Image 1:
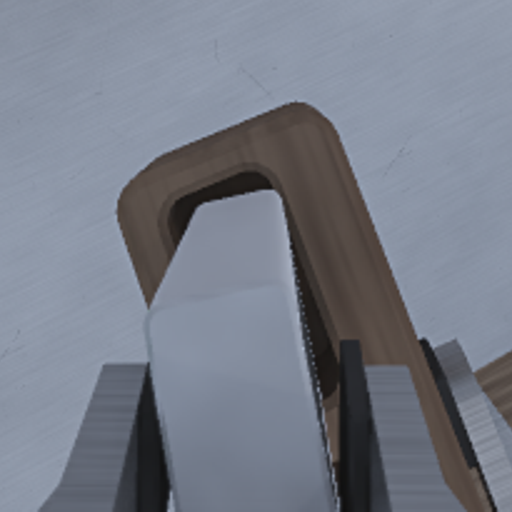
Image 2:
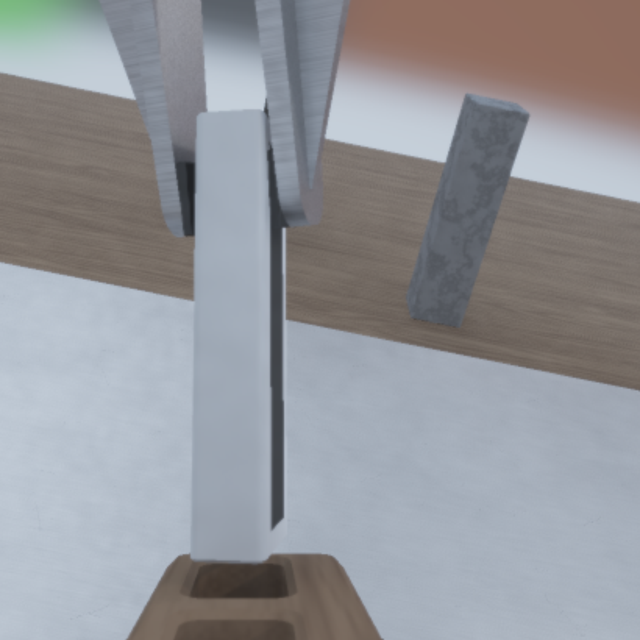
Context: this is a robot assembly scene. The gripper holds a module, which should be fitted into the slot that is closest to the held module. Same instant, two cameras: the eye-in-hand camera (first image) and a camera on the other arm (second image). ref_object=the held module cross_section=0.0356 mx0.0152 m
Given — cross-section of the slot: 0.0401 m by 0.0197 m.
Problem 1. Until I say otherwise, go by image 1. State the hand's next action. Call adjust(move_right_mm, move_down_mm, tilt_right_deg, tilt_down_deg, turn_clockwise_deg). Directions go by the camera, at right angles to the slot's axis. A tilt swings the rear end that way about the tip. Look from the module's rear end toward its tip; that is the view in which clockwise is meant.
adjust(-0.6, -0.1, 0, 0, -10)
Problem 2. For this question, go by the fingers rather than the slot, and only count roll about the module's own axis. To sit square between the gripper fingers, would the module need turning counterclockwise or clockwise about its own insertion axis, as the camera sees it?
Clockwise
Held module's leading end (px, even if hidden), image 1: [256, 304]
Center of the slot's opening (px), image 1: [252, 297]
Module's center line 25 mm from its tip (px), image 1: [255, 335]
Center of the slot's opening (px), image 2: [240, 574]
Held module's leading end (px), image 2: [243, 547]
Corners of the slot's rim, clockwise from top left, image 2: [201, 556], [283, 556], [290, 596], [185, 596]
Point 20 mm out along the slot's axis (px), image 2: [240, 477]
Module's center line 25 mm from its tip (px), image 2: [243, 428]
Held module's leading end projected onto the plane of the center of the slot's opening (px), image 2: [243, 574]
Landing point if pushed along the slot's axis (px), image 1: [256, 298]
